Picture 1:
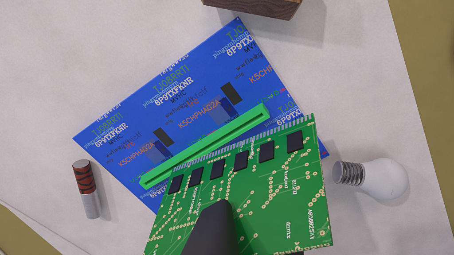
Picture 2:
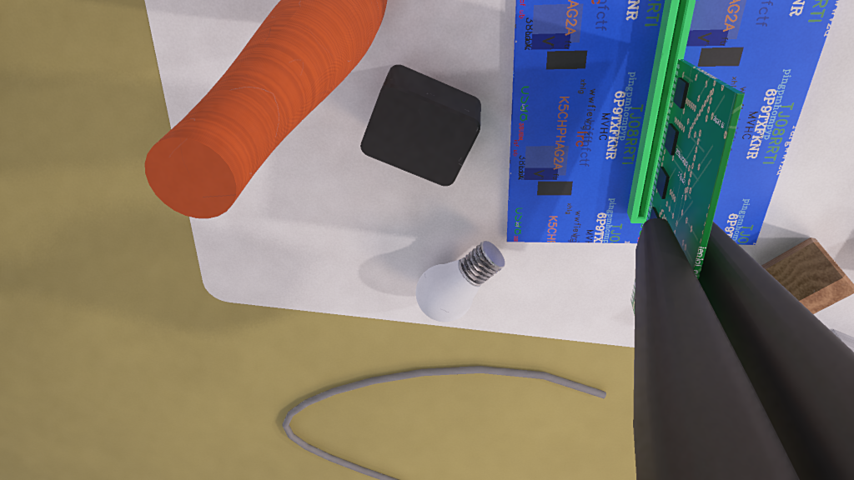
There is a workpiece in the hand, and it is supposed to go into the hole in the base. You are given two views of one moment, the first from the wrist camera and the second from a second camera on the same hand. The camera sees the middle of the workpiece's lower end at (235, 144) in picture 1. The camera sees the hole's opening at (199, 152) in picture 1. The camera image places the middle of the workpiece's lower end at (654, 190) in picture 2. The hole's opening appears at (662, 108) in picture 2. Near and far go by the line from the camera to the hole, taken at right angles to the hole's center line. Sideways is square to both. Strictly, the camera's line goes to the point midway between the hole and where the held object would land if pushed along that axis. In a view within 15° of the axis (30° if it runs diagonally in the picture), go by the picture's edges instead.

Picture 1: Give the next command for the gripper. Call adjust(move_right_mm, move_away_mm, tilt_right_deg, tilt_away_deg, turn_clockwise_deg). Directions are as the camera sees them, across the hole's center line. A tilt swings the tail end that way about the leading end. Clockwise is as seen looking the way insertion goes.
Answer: adjust(-19.4, 16.1, 4, -12, -3)
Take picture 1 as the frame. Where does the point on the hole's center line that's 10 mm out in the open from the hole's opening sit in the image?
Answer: (197, 162)
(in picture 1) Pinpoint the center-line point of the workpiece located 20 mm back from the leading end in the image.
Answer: (231, 172)
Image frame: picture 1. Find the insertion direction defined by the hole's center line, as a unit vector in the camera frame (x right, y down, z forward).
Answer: [0.03, -0.49, 0.87]
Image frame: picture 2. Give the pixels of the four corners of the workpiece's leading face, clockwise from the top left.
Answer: (676, 65), (682, 66), (635, 295), (631, 294)
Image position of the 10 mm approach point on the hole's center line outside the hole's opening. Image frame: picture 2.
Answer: (670, 119)
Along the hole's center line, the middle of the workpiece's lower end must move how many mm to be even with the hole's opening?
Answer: 12.0 mm
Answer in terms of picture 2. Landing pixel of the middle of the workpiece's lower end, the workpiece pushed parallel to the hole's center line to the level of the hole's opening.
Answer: (646, 174)
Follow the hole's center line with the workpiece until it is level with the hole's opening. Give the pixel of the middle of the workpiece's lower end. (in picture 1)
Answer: (235, 132)
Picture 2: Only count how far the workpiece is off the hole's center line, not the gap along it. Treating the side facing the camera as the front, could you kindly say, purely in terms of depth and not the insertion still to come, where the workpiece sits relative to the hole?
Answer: Behind it
